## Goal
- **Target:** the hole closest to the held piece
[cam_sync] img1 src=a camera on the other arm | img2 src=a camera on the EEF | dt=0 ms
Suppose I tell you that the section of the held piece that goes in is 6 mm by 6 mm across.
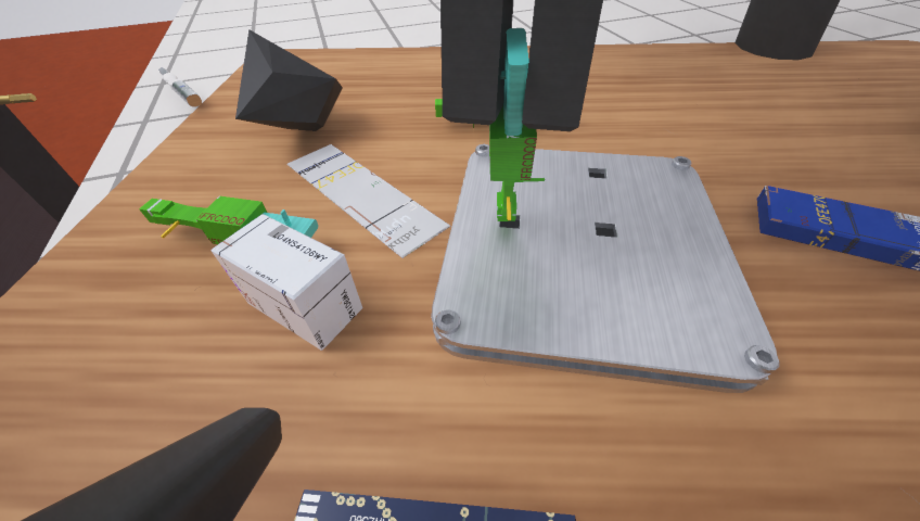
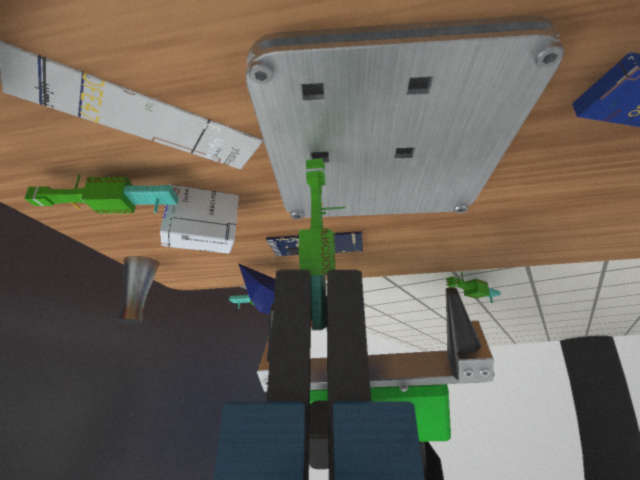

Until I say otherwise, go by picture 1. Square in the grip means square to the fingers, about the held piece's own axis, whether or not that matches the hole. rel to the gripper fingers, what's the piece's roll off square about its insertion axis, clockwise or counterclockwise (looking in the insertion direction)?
counterclockwise
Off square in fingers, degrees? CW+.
-11°
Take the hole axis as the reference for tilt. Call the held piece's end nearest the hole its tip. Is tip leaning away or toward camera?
away
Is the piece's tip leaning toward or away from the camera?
It's leaning away from the camera.
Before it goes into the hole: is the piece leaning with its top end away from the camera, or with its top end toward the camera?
toward
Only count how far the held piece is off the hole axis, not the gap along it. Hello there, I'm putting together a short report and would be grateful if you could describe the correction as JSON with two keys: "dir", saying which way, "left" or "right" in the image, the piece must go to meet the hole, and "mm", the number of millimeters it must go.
{"dir": "right", "mm": 1.6}
